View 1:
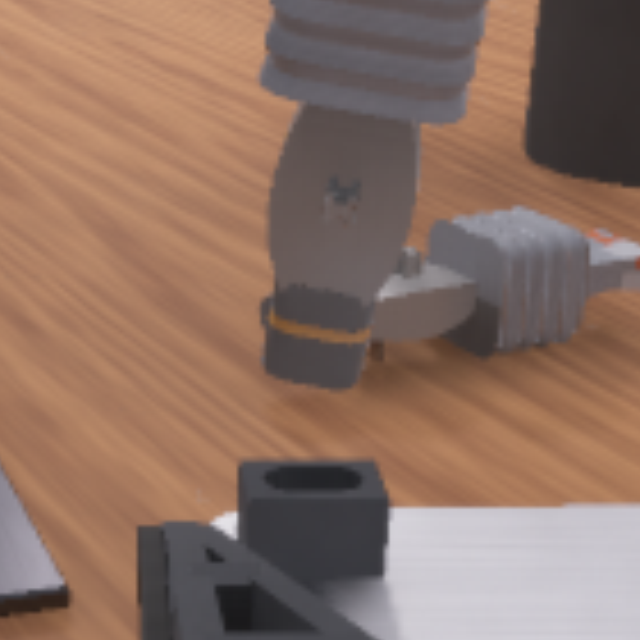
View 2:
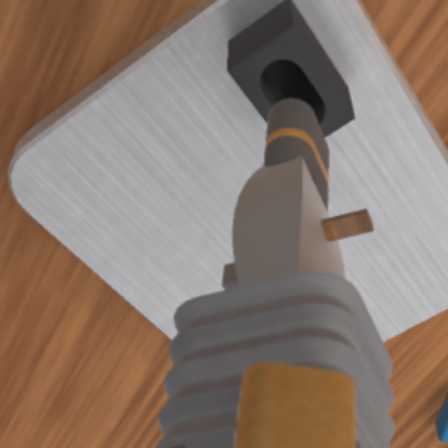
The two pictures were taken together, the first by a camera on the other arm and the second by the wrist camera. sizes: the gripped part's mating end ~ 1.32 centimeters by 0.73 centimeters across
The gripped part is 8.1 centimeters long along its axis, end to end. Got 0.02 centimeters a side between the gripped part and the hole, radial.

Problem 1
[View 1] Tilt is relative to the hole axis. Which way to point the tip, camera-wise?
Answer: Toward the camera.

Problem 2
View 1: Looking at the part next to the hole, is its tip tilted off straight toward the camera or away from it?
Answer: Its tip is tilted off away from the camera.

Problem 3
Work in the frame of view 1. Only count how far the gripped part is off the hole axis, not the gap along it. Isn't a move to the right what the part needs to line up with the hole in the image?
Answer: Yes

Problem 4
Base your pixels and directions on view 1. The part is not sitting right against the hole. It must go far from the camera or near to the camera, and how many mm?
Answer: Near to the camera, by 0.7 mm.

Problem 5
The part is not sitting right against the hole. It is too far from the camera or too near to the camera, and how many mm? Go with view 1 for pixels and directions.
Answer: Too far from the camera, by 0.7 mm.

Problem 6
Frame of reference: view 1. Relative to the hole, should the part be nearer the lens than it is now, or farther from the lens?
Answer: Nearer

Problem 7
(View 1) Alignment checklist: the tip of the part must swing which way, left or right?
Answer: right

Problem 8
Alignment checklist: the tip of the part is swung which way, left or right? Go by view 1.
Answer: left

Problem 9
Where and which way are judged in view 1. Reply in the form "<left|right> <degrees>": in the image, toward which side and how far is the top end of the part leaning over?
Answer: right 6

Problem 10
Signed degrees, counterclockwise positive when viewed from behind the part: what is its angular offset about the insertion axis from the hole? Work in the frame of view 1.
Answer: -13
